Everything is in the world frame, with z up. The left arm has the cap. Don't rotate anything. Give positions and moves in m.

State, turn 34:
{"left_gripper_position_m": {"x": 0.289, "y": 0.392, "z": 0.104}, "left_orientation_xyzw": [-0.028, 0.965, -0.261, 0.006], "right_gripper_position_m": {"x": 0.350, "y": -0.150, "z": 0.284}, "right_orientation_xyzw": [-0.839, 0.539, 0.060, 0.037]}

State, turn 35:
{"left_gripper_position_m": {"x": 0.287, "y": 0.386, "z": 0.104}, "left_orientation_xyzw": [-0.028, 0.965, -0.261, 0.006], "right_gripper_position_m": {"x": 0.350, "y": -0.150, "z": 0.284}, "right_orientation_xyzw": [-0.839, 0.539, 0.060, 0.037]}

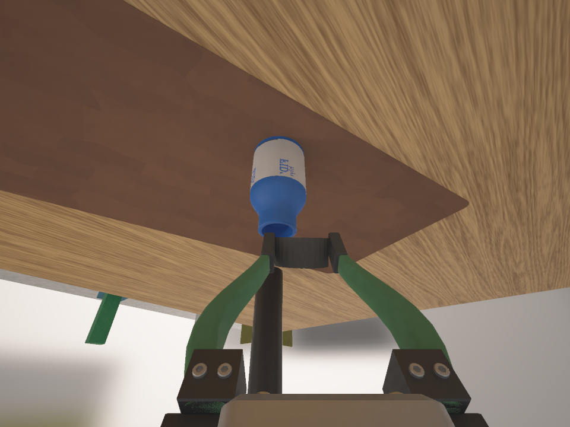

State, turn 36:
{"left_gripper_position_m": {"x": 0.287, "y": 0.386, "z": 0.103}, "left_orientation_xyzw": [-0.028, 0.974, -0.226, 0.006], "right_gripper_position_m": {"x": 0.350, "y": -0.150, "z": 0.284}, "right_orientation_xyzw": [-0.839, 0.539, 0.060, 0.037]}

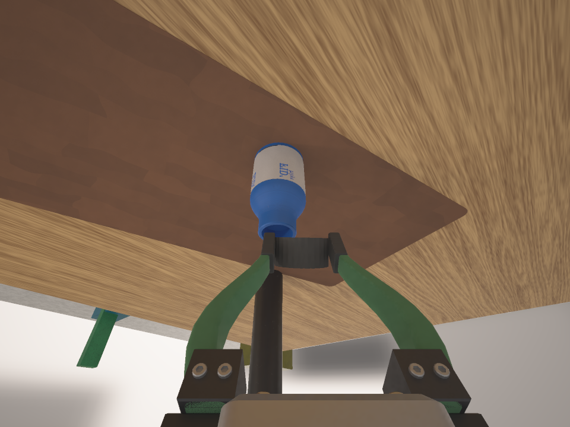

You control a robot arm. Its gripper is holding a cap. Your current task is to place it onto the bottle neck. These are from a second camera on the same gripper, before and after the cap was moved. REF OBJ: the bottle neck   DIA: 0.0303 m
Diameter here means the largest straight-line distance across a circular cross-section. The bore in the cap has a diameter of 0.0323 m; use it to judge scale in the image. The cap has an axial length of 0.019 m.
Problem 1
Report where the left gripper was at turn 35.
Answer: {"x": 0.287, "y": 0.386, "z": 0.104}

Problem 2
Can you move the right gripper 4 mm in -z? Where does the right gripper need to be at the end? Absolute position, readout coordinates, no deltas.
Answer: {"x": 0.350, "y": -0.150, "z": 0.280}
